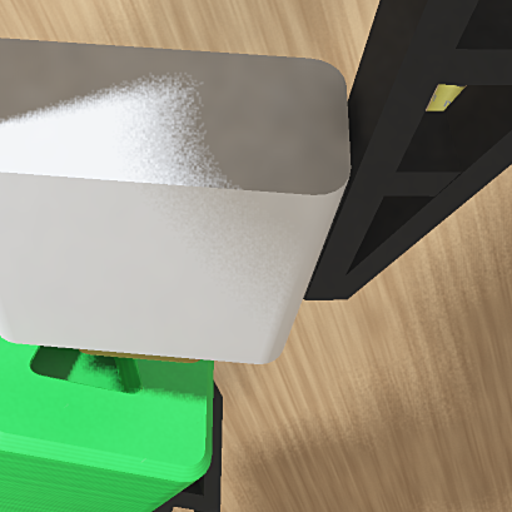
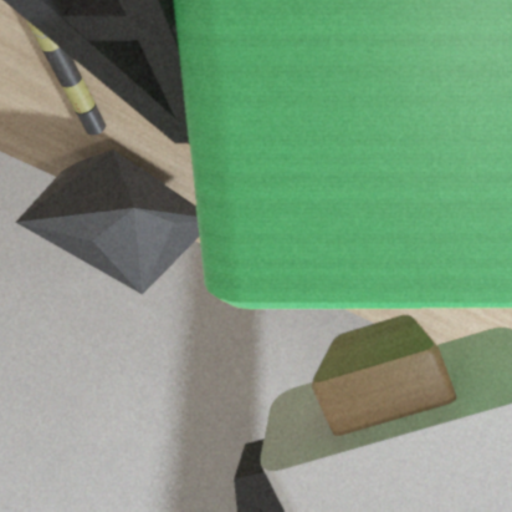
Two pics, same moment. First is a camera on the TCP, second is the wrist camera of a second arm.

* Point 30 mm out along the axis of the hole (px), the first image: [156, 248]
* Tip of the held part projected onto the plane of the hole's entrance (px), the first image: [112, 368]
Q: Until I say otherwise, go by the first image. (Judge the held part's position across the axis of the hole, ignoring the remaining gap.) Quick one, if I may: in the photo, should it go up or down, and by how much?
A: Up, 2.2 mm
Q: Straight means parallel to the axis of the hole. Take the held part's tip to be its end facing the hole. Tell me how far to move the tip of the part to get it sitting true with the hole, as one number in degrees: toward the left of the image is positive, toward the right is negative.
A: 19°
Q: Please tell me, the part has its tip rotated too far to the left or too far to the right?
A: Too far to the right.
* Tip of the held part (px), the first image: [142, 328]
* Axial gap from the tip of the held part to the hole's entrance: 14.0 mm
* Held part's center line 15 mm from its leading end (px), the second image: [408, 432]
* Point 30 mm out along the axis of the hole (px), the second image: [400, 432]
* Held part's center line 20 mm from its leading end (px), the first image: [142, 245]
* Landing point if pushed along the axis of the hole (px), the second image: [371, 247]
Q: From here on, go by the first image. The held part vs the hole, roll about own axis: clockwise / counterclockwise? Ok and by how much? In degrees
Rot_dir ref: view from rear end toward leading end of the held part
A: 1° clockwise
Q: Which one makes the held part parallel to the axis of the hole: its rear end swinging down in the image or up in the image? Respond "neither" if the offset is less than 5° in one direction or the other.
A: neither
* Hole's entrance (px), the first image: [89, 352]
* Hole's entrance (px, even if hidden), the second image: [402, 240]
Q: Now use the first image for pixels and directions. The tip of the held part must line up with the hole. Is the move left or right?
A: Left
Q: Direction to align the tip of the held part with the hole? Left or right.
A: Left
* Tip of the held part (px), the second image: [372, 344]
